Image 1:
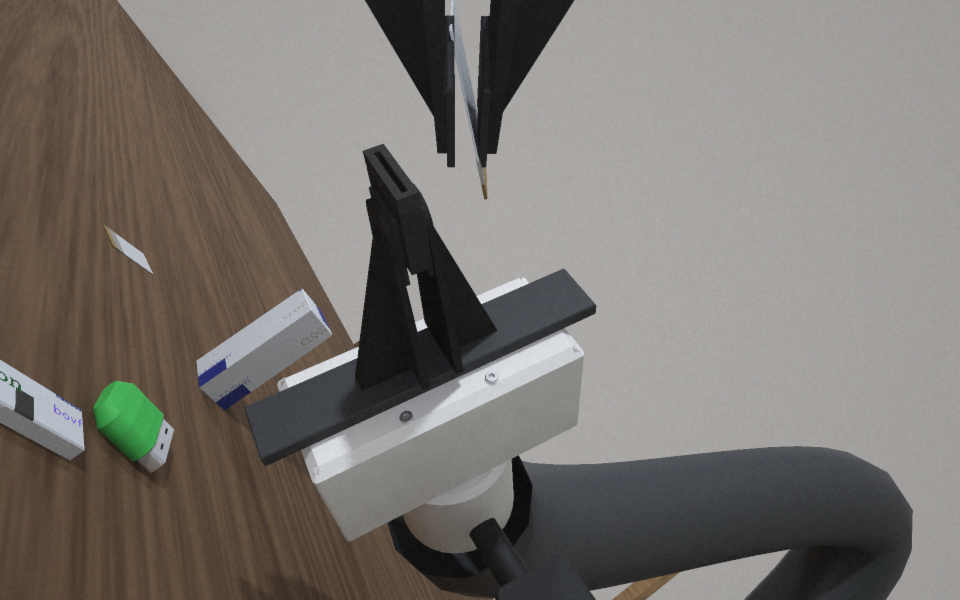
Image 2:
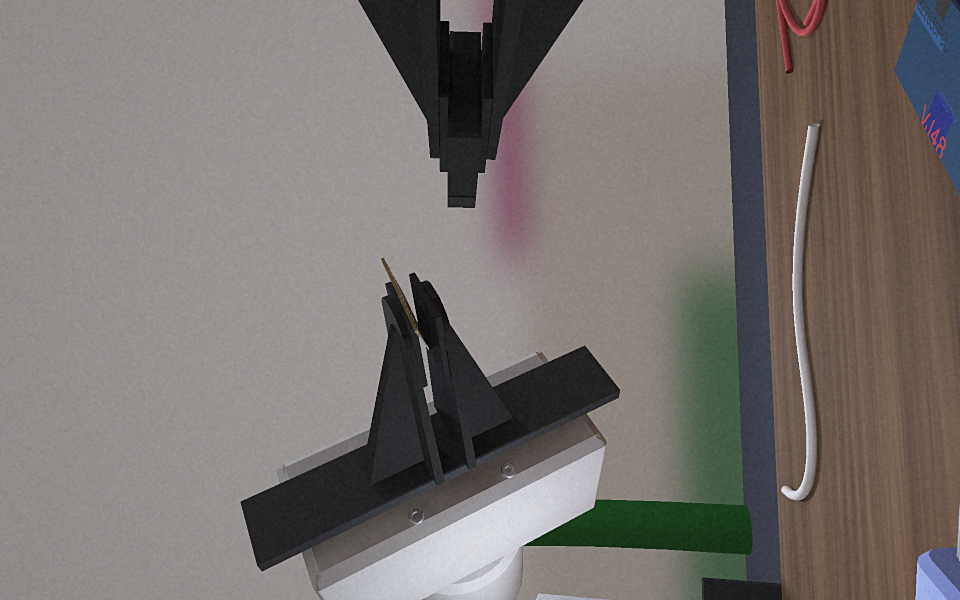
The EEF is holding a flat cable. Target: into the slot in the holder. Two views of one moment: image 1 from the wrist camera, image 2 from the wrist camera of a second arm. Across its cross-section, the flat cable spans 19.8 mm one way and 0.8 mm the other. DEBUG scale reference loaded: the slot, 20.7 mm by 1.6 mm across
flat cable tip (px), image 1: (485, 175)
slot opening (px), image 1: (389, 170)
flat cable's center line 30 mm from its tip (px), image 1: (459, 52)
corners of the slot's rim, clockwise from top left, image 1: (373, 152), (378, 150), (407, 190), (401, 192)
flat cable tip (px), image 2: (398, 294)
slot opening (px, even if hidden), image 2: (461, 160)
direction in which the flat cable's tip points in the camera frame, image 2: [-0.01, -0.21, -0.98]
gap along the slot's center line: 12 mm
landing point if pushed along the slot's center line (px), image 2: (395, 275)
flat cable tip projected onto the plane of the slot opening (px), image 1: (487, 214)

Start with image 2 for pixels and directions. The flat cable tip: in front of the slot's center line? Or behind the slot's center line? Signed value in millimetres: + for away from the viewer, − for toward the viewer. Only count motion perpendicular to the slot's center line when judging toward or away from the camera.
-29

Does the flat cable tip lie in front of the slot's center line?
yes

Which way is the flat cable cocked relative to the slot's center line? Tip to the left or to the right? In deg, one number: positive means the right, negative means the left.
-4

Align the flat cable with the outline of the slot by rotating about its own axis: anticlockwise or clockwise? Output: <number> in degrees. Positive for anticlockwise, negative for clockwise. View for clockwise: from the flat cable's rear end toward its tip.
+26

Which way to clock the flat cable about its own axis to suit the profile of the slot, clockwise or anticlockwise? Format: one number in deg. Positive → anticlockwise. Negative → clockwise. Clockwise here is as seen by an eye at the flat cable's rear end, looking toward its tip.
+26

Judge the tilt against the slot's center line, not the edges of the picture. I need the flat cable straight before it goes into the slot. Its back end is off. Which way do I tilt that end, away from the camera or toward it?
Toward the camera.

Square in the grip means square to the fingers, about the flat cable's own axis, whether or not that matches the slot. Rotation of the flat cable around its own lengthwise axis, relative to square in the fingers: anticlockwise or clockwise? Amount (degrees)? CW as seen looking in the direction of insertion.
clockwise, 1 degree
